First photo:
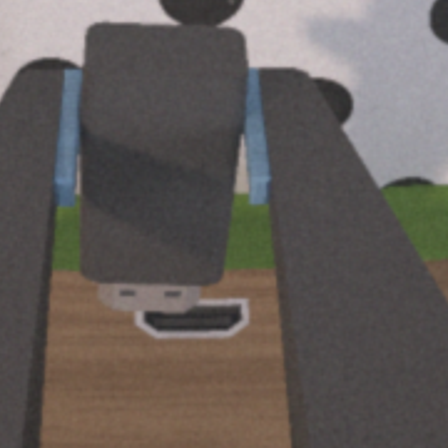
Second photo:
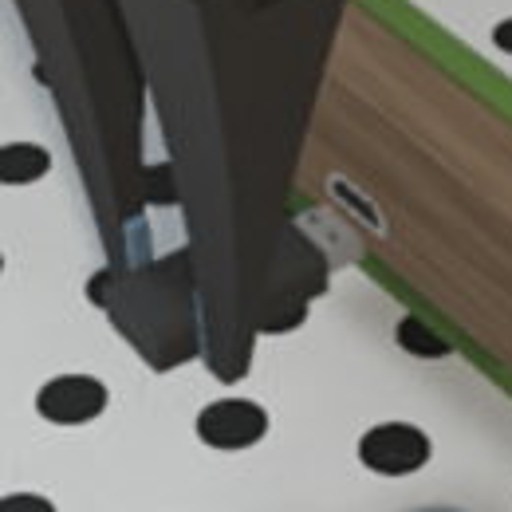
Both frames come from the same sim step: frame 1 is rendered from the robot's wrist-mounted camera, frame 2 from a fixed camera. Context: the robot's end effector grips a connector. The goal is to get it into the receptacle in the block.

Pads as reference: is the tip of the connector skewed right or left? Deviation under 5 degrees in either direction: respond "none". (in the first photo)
none
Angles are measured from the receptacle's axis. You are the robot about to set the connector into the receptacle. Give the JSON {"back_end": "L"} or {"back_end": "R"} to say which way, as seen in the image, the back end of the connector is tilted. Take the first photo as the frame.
{"back_end": "R"}
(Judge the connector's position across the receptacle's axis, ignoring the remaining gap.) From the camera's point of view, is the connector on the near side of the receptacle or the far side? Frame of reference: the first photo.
The near side.
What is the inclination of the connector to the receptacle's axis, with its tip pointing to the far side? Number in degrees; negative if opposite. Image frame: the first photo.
0
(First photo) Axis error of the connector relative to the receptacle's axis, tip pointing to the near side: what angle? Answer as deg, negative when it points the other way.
0
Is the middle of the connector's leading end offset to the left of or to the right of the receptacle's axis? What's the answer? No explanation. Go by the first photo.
Left
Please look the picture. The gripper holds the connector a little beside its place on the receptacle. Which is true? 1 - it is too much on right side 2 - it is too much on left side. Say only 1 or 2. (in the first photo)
2
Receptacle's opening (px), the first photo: (192, 318)
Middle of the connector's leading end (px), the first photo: (148, 300)
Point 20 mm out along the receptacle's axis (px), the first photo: (194, 228)
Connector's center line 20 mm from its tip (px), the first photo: (155, 202)
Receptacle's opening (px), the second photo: (356, 202)
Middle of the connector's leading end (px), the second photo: (342, 227)
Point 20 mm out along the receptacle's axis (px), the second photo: (269, 249)
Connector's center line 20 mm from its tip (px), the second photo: (250, 272)
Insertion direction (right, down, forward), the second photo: [0.77, -0.45, 0.45]
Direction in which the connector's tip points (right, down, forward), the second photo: [0.81, -0.42, 0.42]
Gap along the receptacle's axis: 8 mm
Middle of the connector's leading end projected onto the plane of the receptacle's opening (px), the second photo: (376, 209)
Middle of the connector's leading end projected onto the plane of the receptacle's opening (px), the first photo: (149, 333)
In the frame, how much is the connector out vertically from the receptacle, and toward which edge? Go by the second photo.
3 mm, toward the bottom edge
